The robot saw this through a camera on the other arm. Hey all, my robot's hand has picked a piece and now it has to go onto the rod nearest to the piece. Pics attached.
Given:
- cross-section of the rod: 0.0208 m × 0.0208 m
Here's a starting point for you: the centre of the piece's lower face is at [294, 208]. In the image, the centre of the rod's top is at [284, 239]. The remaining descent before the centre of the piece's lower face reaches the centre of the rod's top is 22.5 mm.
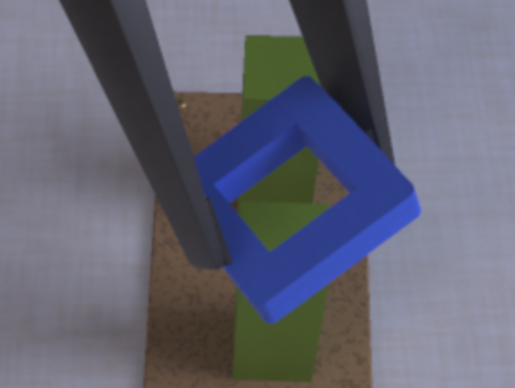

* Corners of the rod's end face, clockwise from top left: [241, 201], [328, 204], [330, 279], [239, 276]
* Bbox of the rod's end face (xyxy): [239, 201, 330, 279]
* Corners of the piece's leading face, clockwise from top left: [172, 203], [317, 96], [425, 212], [269, 327]
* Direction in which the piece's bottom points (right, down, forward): [0.32, 0.41, 0.85]
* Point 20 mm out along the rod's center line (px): [290, 190]
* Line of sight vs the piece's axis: 33°
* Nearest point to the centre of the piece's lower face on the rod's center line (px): [291, 184]
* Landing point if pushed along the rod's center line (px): [287, 262]
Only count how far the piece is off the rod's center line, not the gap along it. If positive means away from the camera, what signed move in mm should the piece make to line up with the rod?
+6 mm
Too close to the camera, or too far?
Too close.
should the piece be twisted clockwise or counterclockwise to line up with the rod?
clockwise
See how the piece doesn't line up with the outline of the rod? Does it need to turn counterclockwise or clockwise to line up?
clockwise
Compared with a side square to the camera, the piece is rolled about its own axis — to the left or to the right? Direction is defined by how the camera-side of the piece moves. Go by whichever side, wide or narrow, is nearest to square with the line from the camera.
Right
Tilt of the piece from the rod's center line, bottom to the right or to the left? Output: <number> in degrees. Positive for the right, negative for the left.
17
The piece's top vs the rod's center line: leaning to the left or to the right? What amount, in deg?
Left, 17°
